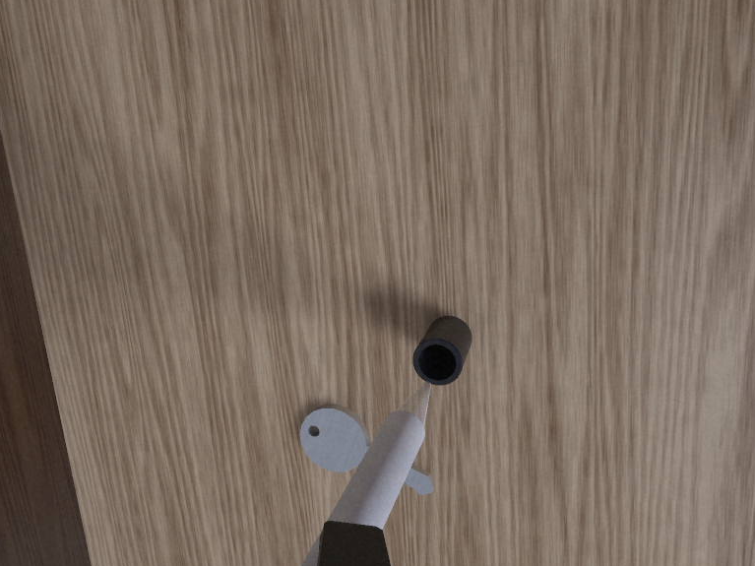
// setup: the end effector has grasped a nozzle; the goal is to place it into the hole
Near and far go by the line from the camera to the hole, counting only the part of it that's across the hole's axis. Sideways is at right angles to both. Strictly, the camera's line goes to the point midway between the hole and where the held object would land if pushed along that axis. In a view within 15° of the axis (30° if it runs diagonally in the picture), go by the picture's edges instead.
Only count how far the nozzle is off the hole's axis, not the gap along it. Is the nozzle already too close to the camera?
No
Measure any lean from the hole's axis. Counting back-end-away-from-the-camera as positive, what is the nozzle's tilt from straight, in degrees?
10.4 degrees
